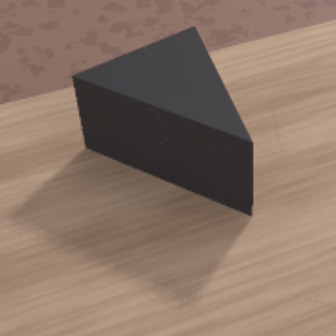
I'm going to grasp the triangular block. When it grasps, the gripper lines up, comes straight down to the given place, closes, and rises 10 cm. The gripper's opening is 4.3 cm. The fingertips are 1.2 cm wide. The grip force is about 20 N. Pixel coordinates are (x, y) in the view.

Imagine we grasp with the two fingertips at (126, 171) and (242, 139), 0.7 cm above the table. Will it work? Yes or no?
Yes
